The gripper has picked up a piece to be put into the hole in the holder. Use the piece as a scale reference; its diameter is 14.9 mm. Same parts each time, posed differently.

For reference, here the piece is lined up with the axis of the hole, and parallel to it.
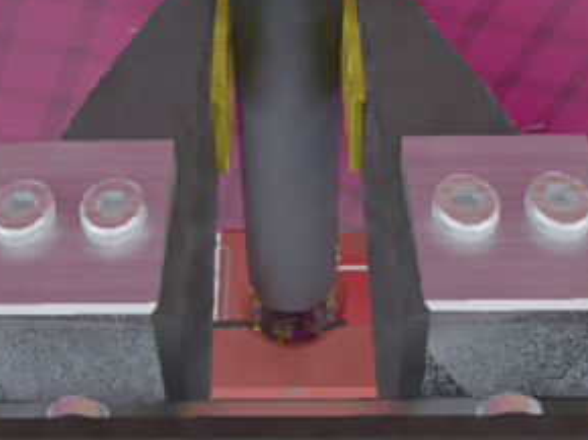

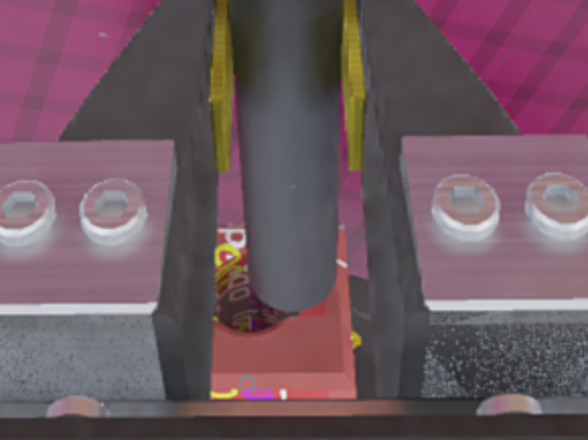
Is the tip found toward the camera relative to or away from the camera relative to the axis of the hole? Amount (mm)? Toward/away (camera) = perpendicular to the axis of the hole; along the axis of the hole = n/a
toward, 6.0 mm
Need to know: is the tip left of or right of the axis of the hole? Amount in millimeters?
right, 7.6 mm
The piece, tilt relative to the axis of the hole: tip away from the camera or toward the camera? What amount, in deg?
0.0 degrees
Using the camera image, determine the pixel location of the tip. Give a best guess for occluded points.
(292, 271)
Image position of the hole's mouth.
(248, 286)

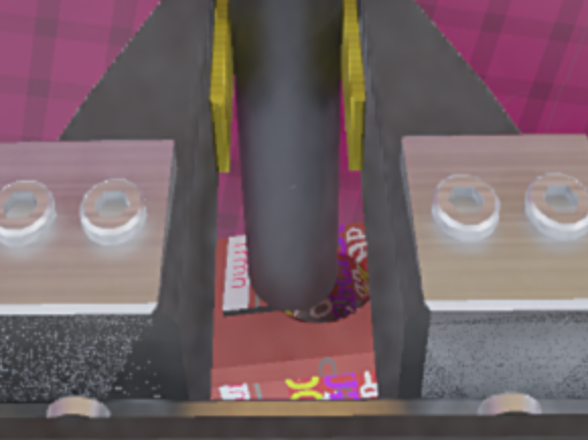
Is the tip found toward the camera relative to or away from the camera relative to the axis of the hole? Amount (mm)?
toward, 1.6 mm
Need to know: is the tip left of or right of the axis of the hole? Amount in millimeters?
left, 4.8 mm
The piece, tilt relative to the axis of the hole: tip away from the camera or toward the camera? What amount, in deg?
away, 13.8 degrees
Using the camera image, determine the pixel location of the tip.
(292, 271)
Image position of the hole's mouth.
(323, 278)

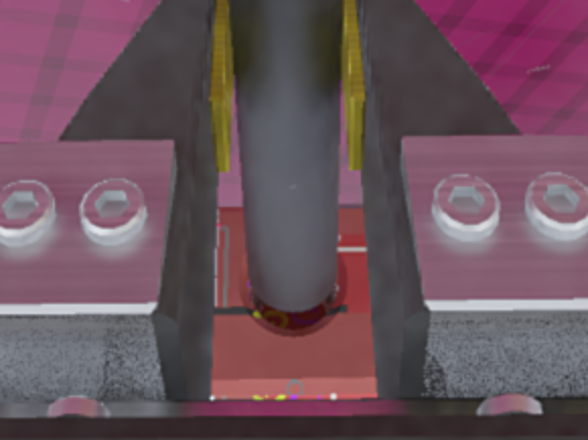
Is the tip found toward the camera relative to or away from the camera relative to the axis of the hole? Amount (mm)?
0.0 mm
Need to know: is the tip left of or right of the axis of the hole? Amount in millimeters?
right, 0.1 mm
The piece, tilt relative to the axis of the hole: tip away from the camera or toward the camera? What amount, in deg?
toward, 9.6 degrees
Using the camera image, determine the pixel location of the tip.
(292, 271)
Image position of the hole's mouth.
(292, 278)

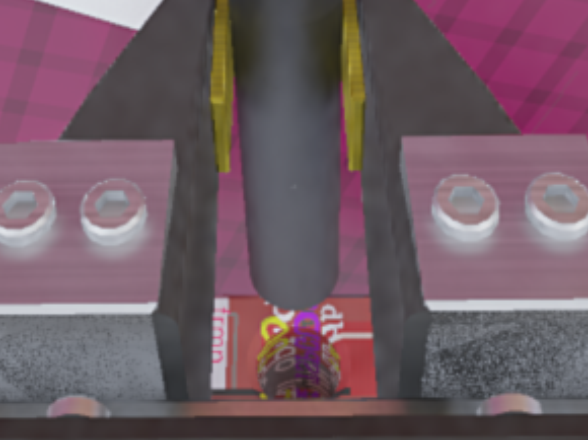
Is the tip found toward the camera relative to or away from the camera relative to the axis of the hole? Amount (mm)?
away, 2.9 mm
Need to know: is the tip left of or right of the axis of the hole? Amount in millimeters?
left, 0.3 mm
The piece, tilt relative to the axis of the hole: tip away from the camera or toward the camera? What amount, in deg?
away, 0.1 degrees
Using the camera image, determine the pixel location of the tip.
(294, 270)
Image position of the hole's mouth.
(298, 362)

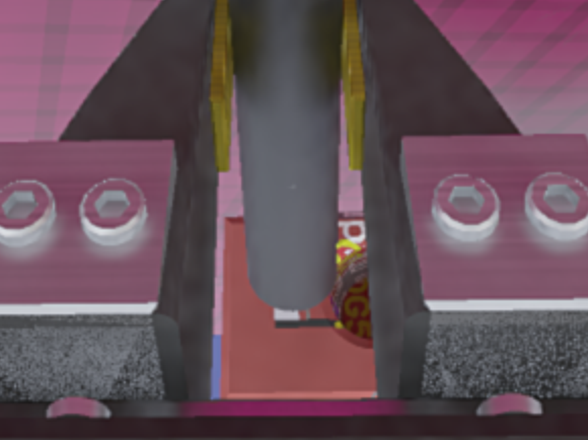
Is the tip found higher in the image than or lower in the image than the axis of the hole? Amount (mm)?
higher, 0.8 mm
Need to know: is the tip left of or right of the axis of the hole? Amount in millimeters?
left, 12.4 mm
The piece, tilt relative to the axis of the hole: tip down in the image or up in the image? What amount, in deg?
down, 19.3 degrees
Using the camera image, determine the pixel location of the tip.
(292, 271)
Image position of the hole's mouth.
(371, 289)
